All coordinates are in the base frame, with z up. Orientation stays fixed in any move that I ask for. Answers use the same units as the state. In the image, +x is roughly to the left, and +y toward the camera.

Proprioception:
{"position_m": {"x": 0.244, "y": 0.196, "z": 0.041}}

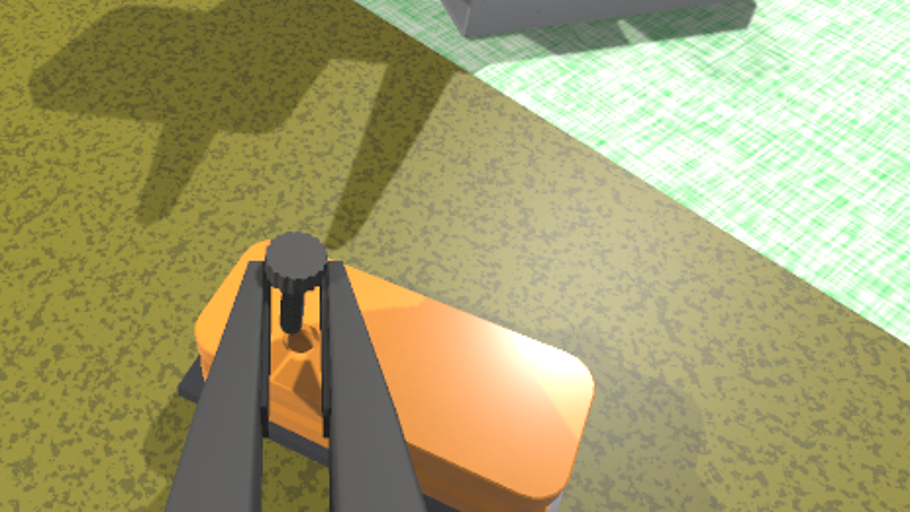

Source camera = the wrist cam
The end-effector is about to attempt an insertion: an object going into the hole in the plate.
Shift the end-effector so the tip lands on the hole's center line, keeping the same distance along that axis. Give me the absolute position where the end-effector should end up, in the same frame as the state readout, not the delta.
{"x": 0.242, "y": 0.197, "z": 0.041}
